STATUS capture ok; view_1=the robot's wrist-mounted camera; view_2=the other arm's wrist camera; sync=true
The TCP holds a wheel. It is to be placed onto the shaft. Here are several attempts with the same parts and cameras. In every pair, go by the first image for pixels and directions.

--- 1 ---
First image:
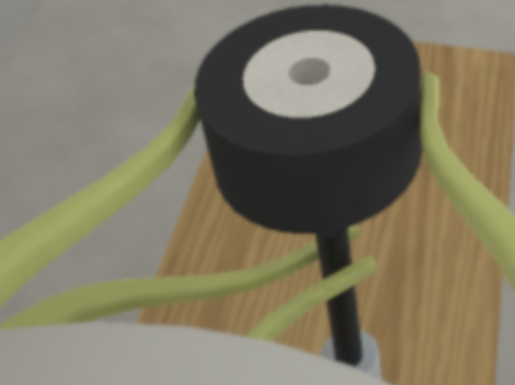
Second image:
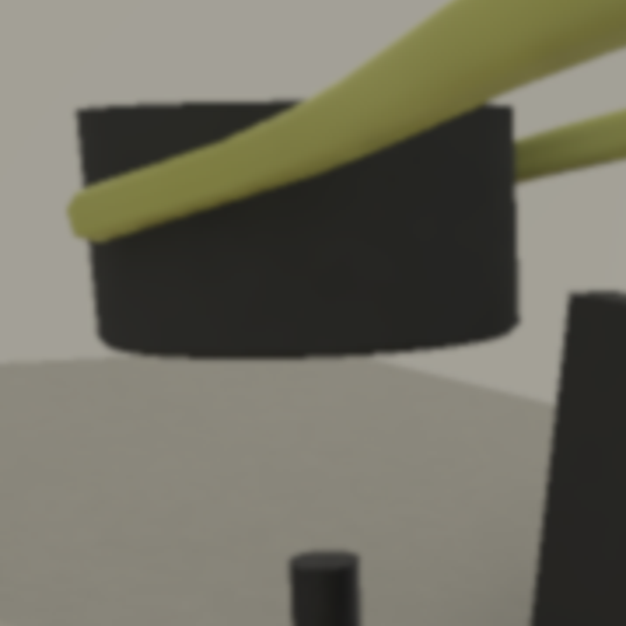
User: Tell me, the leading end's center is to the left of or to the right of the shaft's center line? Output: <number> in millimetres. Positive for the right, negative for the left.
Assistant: 0.0
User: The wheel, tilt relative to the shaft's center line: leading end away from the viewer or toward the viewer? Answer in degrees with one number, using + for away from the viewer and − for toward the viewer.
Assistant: -2
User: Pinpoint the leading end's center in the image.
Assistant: [320, 152]
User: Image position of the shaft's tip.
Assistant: [330, 223]
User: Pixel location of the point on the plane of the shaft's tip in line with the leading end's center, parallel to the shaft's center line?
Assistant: [330, 223]

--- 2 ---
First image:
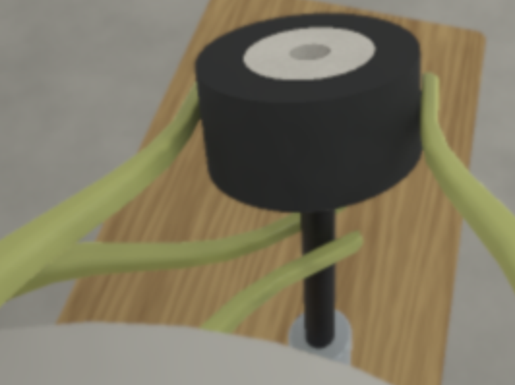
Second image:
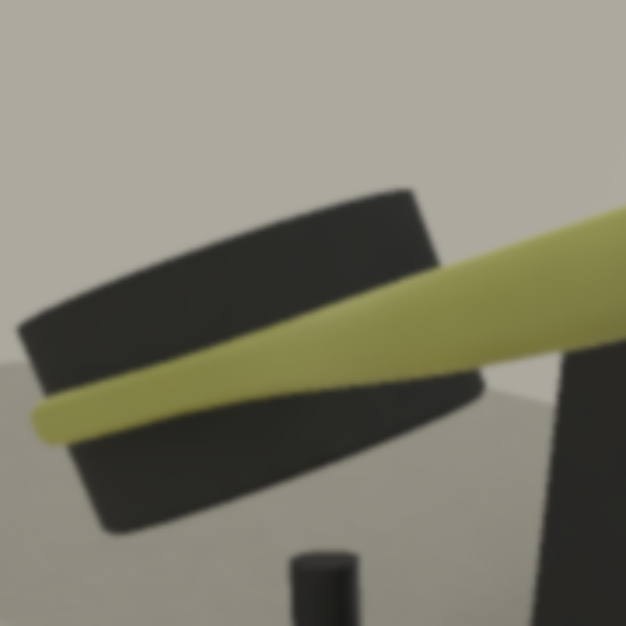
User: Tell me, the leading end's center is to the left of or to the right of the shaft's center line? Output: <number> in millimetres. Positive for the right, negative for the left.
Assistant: +0.1
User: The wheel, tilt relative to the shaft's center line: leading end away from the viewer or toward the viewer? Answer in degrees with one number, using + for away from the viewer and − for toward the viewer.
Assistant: -20
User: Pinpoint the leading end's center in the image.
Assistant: [317, 153]
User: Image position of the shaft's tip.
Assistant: [317, 194]
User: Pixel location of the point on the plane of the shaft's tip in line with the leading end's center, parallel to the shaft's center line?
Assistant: [318, 185]
